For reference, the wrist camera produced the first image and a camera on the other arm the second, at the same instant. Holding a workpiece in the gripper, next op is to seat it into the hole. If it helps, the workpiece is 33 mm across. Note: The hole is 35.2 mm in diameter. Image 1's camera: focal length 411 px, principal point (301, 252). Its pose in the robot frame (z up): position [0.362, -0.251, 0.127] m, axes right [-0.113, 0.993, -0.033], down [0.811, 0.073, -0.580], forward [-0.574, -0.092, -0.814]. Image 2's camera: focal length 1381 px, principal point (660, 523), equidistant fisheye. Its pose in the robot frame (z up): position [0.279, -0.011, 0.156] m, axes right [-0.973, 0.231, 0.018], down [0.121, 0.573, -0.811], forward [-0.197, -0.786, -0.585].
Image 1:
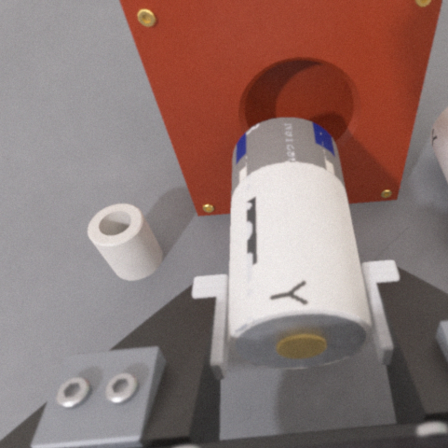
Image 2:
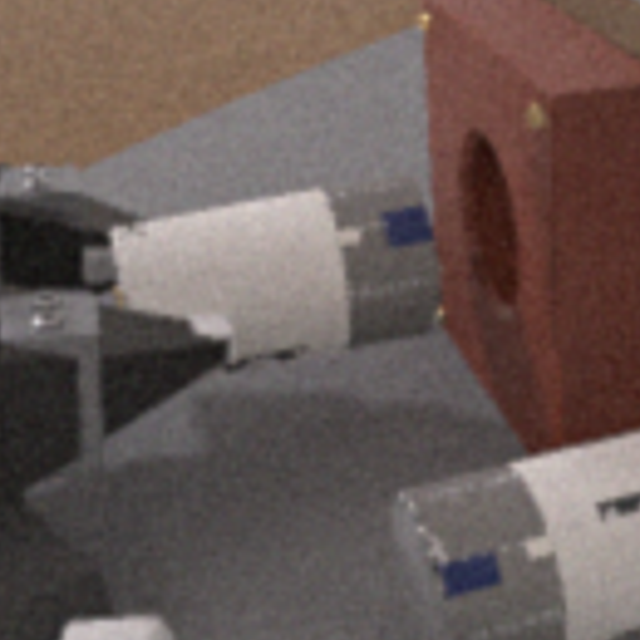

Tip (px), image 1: (285, 161)
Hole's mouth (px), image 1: (300, 116)
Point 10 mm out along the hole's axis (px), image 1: (302, 136)
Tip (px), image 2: (419, 253)
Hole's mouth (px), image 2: (487, 223)
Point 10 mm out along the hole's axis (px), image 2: (440, 231)
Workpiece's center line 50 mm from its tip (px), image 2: (179, 301)
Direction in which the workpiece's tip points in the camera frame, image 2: [0.91, -0.23, 0.34]
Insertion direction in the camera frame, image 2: [0.91, -0.23, 0.34]
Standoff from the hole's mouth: 13.0 mm
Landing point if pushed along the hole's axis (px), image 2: (480, 242)
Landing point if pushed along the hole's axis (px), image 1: (283, 134)
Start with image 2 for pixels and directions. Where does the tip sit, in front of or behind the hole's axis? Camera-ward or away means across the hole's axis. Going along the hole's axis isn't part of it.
Behind
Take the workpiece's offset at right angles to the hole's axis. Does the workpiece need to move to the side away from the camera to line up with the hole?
No
